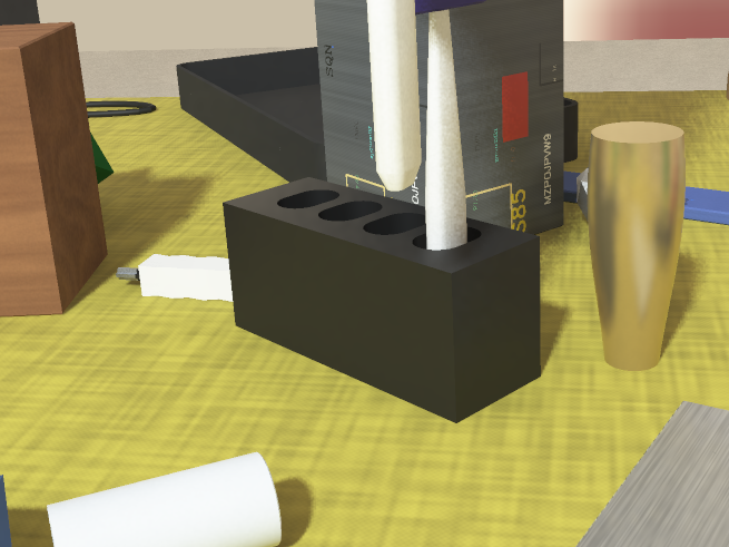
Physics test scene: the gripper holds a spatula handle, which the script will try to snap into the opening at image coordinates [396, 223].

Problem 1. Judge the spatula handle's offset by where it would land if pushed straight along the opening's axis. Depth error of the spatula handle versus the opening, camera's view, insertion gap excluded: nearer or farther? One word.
nearer

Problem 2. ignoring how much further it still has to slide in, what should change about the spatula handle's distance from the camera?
make it farther

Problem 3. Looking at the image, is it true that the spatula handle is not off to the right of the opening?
No
